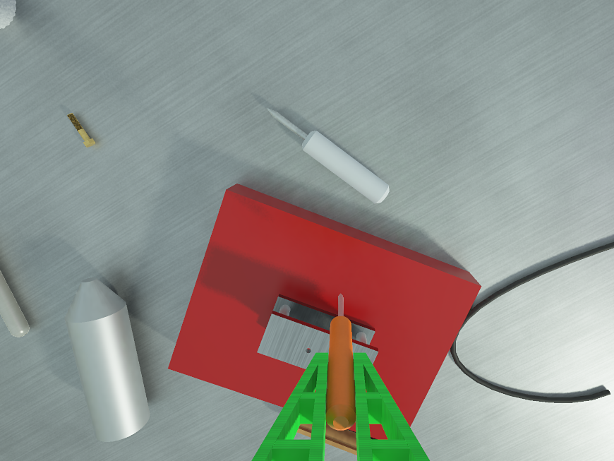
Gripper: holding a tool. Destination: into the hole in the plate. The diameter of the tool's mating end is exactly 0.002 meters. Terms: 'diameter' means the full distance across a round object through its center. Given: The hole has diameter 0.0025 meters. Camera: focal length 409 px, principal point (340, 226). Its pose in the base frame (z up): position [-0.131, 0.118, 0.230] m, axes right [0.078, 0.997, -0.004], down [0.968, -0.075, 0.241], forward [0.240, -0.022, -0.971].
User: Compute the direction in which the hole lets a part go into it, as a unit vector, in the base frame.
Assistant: [0.00, 0.00, -1.00]

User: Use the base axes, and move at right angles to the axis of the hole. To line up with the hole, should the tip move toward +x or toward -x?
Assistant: +x

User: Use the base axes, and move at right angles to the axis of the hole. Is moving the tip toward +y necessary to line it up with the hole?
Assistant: no

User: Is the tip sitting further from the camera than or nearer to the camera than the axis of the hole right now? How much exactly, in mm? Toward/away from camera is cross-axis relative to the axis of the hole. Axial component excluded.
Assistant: nearer, 29.7 mm

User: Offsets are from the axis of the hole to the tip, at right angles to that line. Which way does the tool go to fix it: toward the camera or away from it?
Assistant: Away from the camera, 29.7 mm.

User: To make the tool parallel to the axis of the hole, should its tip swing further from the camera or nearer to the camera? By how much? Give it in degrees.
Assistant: 0°

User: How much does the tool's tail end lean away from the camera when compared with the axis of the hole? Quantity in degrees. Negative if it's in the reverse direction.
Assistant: 0

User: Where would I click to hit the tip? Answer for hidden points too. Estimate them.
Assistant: (340, 293)

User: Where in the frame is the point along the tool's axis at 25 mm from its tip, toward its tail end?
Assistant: (340, 320)

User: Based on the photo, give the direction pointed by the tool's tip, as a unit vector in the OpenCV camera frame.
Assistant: [0.00, -0.25, 0.97]

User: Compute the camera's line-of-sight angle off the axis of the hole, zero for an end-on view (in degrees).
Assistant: 31°

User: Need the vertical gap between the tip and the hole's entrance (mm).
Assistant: 1.6 mm

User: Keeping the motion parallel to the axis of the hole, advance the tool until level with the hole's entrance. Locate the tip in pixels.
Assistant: (340, 292)
